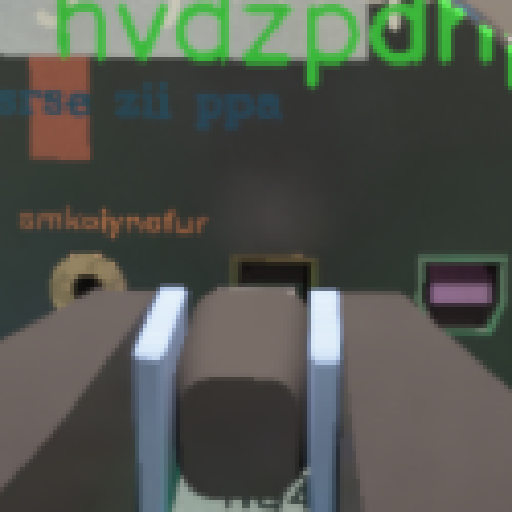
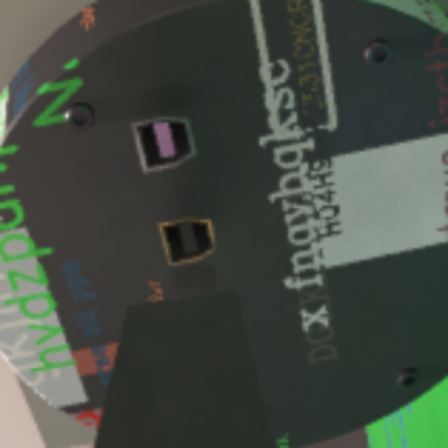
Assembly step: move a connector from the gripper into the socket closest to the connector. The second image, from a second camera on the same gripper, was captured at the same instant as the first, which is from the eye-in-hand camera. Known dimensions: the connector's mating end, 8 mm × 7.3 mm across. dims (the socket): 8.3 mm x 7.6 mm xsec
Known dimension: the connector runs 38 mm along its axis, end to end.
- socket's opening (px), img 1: [273, 294]
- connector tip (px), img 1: [256, 322]
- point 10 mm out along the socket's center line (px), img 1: [269, 324]
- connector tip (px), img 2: [195, 281]
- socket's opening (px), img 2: [188, 240]
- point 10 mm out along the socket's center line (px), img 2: [194, 277]
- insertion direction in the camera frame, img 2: [-0.09, -0.60, 0.79]
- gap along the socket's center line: 9.5 mm
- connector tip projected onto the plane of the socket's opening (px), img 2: [190, 246]
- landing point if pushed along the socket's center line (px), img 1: [260, 294]
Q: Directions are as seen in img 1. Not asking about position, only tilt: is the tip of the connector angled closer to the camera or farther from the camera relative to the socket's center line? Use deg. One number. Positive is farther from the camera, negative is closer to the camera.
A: +5
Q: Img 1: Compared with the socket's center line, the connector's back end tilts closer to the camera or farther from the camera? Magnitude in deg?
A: 5° closer
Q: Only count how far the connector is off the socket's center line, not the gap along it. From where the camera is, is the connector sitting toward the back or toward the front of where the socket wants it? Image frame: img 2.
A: back
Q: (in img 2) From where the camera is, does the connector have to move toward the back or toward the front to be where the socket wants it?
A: front
